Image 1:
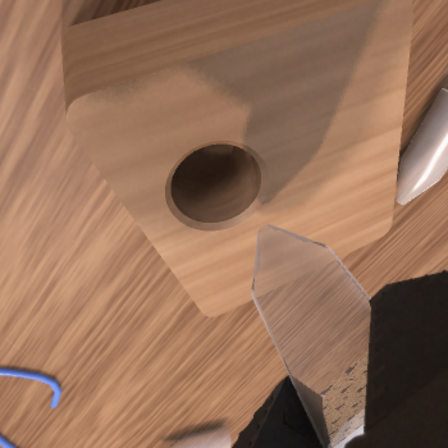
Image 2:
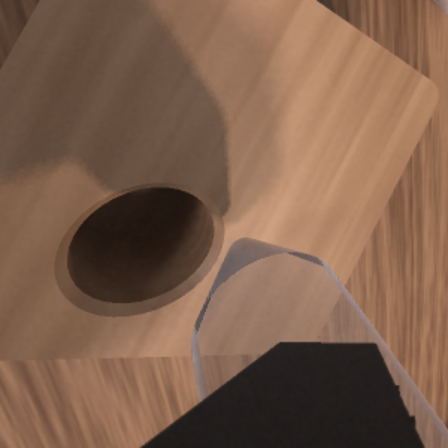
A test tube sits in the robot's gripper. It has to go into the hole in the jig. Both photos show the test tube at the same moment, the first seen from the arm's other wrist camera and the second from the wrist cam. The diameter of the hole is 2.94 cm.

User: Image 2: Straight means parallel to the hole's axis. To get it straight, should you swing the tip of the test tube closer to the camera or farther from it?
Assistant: closer
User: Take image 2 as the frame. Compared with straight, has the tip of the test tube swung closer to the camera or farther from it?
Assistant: farther
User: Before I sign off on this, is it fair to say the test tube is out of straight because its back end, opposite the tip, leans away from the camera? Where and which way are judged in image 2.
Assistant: No
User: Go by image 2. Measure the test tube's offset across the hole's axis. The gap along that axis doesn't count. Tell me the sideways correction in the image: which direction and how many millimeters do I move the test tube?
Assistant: Left, 17.4 mm
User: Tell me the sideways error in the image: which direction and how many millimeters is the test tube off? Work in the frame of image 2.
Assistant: Right, 17.4 mm
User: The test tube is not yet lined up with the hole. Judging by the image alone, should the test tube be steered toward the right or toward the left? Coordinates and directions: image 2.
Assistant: Toward the left
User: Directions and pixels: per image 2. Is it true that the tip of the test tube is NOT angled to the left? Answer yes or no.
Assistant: yes
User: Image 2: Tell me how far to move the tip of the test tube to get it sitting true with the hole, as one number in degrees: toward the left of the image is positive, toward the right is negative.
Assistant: 4°
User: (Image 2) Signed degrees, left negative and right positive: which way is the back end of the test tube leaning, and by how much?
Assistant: -4°
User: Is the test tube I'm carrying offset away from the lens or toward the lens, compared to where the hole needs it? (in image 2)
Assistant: It's offset away from the lens.
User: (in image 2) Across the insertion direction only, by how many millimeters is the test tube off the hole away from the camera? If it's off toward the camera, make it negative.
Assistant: +4.9 mm
